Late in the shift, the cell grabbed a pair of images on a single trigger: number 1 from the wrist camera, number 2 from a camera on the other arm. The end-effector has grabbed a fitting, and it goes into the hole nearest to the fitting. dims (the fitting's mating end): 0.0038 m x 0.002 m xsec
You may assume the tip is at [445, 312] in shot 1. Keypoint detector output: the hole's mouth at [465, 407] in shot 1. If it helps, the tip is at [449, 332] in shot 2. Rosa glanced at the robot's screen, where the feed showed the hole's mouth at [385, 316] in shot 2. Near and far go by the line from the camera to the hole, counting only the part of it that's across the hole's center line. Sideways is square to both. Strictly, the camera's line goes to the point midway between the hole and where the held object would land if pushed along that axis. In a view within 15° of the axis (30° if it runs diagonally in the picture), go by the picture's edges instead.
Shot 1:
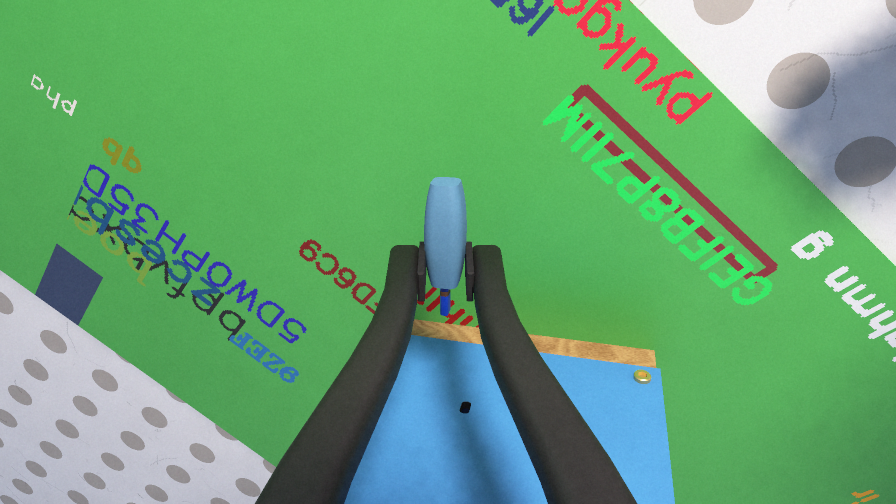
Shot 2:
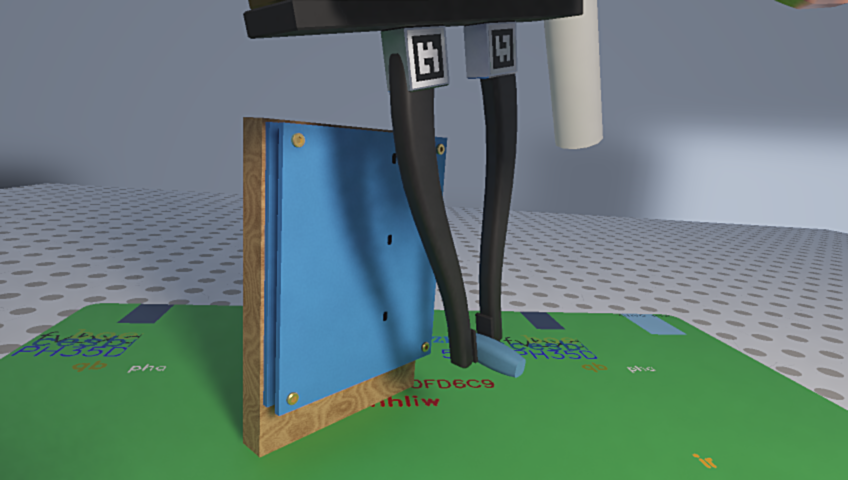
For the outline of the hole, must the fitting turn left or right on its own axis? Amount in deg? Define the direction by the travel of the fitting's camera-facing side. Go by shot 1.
1° left
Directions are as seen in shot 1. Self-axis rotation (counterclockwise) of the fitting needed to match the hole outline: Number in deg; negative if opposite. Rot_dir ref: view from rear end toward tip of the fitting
-1
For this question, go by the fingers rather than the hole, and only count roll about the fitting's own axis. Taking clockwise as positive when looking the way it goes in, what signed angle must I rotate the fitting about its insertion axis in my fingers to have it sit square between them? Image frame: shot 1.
-13°
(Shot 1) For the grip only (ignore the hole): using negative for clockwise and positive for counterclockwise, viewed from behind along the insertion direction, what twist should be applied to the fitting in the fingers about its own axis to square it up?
13°
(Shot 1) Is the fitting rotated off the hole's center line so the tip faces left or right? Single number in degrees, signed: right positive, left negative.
-2
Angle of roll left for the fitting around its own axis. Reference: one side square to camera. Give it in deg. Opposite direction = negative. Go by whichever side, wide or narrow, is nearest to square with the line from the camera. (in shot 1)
+13
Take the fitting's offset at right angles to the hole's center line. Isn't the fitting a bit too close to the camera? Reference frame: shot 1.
Yes
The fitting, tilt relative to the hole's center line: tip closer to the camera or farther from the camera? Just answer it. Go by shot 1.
closer
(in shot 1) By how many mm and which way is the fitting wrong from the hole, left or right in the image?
5 mm left
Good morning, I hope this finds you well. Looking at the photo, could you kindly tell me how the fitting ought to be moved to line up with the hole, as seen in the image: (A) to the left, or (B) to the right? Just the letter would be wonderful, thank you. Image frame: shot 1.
B
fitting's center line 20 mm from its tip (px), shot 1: [445, 238]
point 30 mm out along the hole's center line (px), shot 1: [464, 320]
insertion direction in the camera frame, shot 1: [0.02, 0.86, 0.50]
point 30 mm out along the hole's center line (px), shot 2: [436, 336]
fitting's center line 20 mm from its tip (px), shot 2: [489, 352]
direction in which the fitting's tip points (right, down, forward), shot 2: [-0.73, -0.27, 0.62]
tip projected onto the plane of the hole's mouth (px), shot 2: [392, 310]
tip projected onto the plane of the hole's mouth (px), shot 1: [448, 409]
